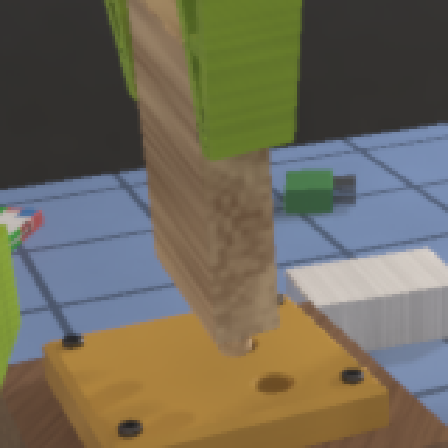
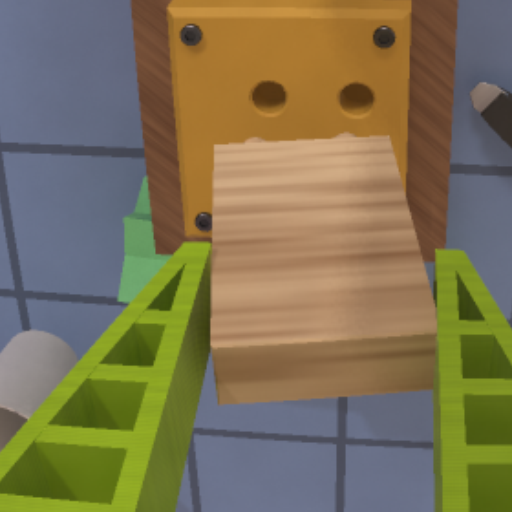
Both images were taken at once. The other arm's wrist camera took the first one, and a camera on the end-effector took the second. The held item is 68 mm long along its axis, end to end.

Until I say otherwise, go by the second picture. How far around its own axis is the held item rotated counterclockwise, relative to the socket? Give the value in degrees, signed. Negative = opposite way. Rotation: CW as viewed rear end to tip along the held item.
0
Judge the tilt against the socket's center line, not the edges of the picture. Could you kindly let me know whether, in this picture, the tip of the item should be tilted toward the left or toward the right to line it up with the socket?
The tip should be tilted toward the right.
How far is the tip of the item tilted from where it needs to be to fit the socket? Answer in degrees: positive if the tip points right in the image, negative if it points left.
-10°
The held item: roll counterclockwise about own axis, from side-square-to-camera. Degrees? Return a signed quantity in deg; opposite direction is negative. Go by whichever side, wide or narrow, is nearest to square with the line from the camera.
-4
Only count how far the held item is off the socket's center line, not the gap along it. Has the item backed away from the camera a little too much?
Yes
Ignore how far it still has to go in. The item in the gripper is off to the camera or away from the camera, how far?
Away from the camera, 7 mm.
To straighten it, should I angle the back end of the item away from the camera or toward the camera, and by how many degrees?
Toward the camera, 3 degrees
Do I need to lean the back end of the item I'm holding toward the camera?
Yes.
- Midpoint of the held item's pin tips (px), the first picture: [218, 324]
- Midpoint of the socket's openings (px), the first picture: [254, 363]
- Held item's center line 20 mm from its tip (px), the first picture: [210, 240]
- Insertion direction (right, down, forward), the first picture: [0.02, 0.95, 0.32]
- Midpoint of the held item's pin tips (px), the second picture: [300, 146]
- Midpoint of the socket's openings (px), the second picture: [312, 99]
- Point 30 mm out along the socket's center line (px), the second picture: [298, 161]
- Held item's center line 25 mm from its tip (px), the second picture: [308, 213]
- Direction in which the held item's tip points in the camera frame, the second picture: [-0.13, -0.55, 0.82]
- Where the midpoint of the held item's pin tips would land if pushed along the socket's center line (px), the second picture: [304, 128]
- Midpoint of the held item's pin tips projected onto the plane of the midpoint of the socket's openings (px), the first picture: [220, 366]
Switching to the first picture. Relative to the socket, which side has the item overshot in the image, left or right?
Left
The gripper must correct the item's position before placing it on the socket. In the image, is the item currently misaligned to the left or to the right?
To the left
